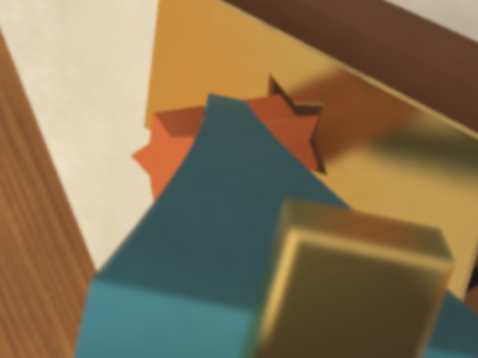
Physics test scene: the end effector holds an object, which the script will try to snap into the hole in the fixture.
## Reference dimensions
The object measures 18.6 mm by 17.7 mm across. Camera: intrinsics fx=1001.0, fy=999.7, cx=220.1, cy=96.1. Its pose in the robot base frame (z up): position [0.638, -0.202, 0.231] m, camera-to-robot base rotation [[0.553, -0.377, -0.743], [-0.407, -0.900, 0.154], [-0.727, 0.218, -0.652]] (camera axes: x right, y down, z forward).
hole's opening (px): (287, 132)
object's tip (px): (289, 137)
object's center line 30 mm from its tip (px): (193, 156)
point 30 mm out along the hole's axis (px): (185, 168)
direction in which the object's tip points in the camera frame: [0.68, -0.09, 0.73]
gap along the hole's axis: 1.4 mm
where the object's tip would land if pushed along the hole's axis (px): (294, 136)
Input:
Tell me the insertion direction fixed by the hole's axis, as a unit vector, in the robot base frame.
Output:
[0.00, 0.00, -1.00]
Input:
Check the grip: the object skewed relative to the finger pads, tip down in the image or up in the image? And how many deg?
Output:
0 deg
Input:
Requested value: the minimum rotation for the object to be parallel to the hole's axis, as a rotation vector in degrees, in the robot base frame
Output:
[5, -7, 0]
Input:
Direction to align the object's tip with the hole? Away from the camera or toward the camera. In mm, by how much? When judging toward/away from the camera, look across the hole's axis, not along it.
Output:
away, 1.6 mm
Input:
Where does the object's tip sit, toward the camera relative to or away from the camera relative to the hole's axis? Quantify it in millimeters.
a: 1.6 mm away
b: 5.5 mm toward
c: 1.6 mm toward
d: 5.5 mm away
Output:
c
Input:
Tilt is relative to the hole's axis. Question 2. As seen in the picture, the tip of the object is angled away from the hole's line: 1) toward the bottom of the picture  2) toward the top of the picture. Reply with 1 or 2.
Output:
1
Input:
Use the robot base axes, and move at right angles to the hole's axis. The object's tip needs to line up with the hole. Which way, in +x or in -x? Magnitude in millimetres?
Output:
-x, 1.4 mm
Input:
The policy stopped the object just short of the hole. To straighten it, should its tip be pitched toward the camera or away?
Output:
Its tip should be pitched toward the camera.
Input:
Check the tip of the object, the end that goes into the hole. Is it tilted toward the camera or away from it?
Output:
Away from it
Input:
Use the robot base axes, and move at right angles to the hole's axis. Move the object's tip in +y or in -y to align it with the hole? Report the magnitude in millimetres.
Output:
+y, 1.5 mm
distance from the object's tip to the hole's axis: 2.1 mm
